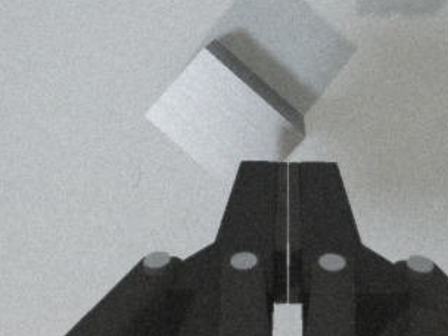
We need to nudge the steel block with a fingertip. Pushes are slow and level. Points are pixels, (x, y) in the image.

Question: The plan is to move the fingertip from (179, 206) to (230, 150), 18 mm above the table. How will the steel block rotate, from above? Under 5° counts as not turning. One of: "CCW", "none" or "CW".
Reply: CCW
